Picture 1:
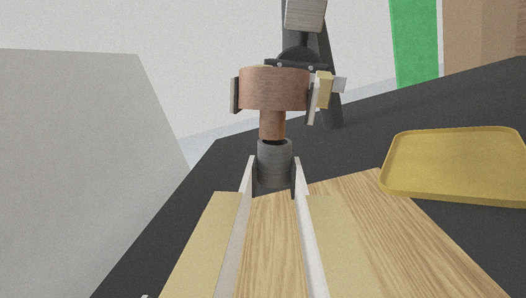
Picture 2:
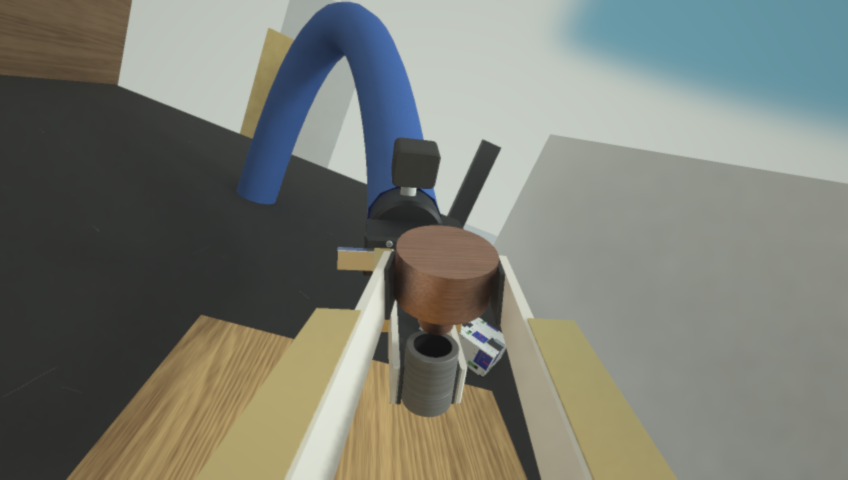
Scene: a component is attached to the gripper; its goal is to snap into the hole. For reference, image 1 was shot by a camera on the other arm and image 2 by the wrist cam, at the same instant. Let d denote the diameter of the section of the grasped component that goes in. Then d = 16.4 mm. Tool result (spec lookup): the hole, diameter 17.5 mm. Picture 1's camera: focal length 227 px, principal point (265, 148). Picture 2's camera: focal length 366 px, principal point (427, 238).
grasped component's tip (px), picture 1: (271, 138)
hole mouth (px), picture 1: (274, 141)
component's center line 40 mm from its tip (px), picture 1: (274, 72)
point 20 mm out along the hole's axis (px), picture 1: (275, 111)
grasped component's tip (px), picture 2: (436, 323)
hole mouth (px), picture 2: (432, 344)
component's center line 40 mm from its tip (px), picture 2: (447, 249)
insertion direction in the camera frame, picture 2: [-0.10, 0.93, 0.34]
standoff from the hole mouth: 5 mm
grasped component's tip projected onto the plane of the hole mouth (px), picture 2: (434, 332)
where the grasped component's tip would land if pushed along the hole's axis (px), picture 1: (271, 145)
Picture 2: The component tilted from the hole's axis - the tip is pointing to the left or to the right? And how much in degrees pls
left, 1°
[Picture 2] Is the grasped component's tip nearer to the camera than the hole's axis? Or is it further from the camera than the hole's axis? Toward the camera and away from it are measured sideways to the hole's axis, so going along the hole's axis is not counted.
further
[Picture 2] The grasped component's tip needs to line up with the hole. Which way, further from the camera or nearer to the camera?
nearer
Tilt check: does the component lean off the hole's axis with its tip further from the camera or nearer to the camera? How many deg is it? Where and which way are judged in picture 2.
further, 8°
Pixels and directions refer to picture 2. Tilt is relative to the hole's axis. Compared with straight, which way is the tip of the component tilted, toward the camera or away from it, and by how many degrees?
Away from the camera, 8°
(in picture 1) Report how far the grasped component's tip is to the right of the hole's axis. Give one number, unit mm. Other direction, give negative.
-2
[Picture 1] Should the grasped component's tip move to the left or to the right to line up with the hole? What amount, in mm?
right, 2 mm
